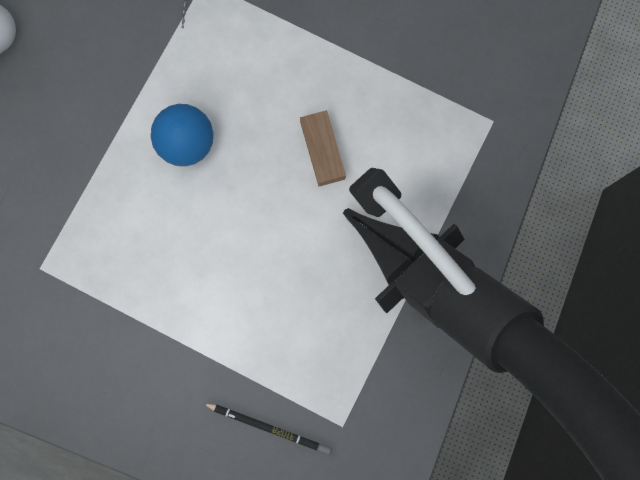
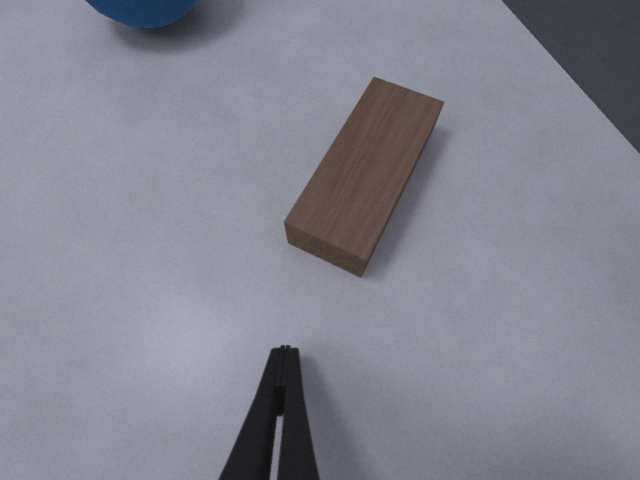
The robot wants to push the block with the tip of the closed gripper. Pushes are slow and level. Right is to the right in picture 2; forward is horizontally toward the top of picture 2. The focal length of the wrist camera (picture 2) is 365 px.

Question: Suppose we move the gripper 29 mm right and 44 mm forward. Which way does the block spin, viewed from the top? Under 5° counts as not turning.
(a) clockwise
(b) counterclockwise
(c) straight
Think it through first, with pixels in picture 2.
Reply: The push goes from (286, 359) to (374, 225).
In picture 2, it goes mostly up.
The center of mass is at (367, 171).
The push's line passes right of the center of mass.
Pushing up, right of the center of mass, turns it counterclockwise.
Answer: b

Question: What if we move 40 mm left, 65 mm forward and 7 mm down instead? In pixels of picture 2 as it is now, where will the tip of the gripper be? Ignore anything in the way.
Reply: (189, 186)

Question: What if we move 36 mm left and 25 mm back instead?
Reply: (146, 456)
